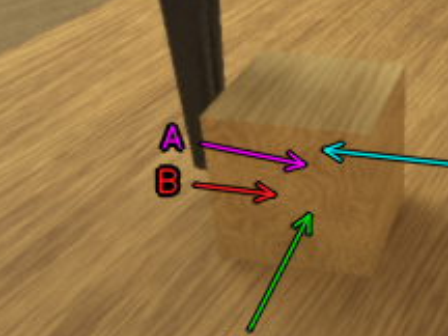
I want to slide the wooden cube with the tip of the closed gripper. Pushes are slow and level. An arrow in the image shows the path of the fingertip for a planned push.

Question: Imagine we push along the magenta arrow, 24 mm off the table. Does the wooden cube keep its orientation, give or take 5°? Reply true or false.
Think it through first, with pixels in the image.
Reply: The push goes from [201, 143] to [303, 164].
In the image, it goes mostly right.
The center of mass is at [313, 158]. Projected to the push's height, it's at [314, 166].
The push's line passes through the center of mass.
Pushing right, through the center of mass, slides it with almost no turn.
Answer: true
